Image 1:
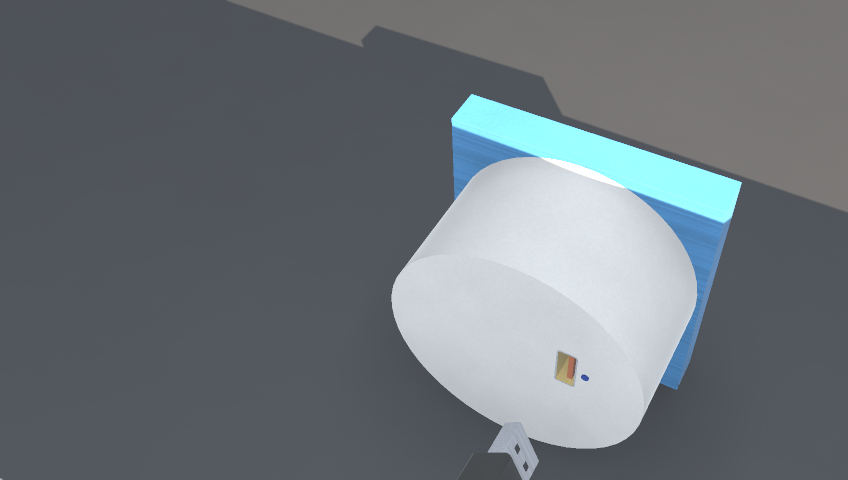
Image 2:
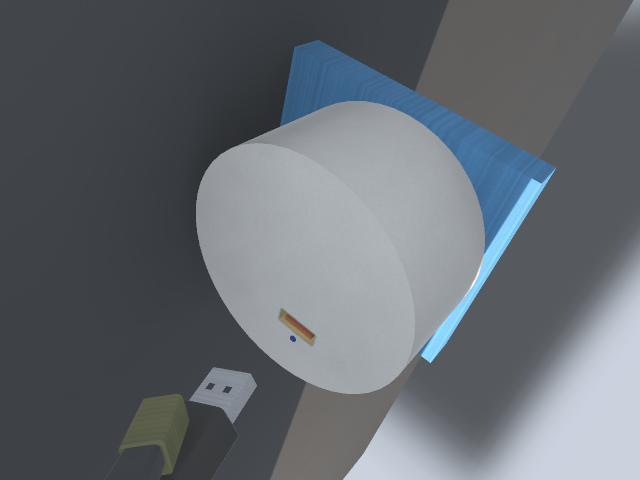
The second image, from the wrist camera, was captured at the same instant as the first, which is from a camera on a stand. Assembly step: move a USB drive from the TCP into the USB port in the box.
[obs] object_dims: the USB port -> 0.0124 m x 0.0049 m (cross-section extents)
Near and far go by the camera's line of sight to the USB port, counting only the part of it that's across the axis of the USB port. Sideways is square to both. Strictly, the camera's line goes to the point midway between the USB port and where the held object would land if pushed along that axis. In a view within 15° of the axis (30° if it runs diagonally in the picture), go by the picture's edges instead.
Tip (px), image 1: (522, 441)
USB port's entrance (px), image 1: (565, 368)
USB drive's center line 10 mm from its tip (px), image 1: (506, 470)
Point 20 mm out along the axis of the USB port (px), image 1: (530, 431)
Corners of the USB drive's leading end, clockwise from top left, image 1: (504, 421), (521, 421), (539, 461), (523, 461)
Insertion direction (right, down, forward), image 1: [0.50, -0.66, 0.56]
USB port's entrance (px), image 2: (296, 327)
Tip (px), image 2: (235, 375)
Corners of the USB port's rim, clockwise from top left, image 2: (281, 308), (315, 335), (311, 345), (278, 319)
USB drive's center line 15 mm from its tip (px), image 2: (200, 426)
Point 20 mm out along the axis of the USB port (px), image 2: (245, 370)
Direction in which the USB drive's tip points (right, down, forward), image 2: [0.42, -0.59, 0.69]
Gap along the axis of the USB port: 2.33 cm
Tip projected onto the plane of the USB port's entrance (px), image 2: (295, 324)
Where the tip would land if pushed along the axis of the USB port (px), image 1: (563, 368)
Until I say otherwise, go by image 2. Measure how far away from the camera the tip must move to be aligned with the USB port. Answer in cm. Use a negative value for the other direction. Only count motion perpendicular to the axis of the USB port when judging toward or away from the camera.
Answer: 0.05
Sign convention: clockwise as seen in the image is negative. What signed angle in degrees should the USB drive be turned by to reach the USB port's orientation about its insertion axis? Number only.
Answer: -31
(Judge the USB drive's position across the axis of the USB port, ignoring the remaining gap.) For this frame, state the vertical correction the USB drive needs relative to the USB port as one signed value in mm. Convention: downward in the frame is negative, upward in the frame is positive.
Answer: -0.7 mm
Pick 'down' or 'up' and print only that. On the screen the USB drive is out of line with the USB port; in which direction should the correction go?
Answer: down
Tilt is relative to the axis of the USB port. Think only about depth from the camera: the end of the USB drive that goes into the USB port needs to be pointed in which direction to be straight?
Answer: Toward the camera
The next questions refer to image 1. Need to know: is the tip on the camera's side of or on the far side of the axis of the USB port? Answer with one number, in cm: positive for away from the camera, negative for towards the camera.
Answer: 0.06
